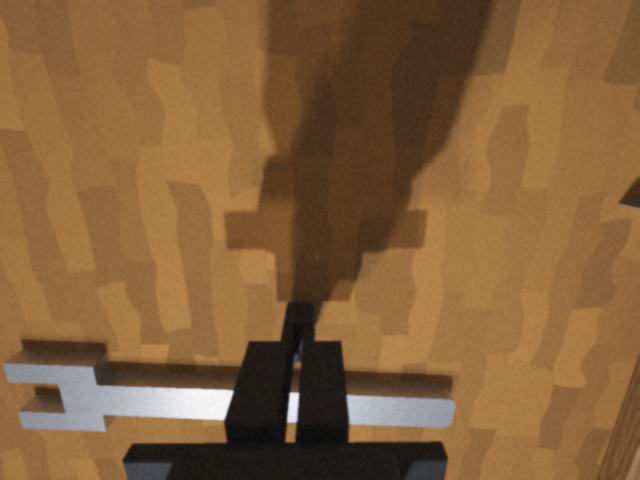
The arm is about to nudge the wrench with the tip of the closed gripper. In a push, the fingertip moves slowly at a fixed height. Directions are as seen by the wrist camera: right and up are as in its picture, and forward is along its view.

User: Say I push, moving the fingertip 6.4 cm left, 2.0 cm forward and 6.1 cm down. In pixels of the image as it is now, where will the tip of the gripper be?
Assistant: (192, 417)

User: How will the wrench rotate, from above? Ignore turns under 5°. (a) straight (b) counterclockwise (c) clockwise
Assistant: a

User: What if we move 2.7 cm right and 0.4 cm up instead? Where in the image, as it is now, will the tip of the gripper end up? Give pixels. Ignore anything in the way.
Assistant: (352, 313)

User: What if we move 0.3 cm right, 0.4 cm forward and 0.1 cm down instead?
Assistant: (306, 321)
